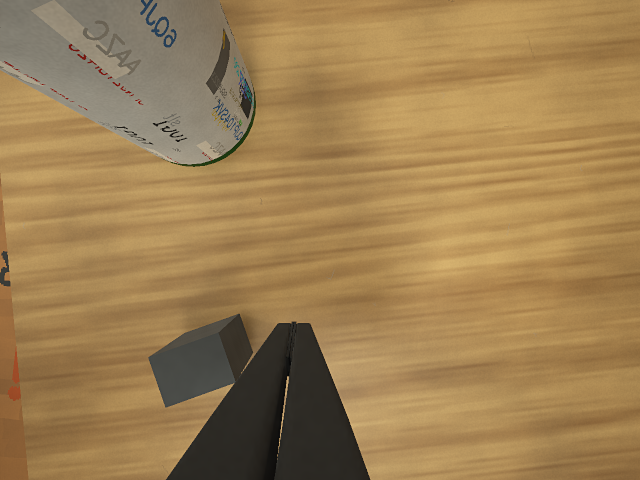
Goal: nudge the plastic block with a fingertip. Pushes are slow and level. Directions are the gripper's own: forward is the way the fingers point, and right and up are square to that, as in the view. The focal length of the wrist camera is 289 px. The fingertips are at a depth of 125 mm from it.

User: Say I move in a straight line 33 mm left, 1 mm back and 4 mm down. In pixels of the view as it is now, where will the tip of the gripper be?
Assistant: (217, 339)

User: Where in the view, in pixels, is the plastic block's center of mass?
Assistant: (207, 354)

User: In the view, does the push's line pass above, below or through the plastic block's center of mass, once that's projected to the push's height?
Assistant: Above it

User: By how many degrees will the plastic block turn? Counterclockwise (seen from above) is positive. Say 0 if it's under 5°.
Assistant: 15

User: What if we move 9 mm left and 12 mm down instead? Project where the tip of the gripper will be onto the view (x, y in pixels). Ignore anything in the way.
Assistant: (274, 354)
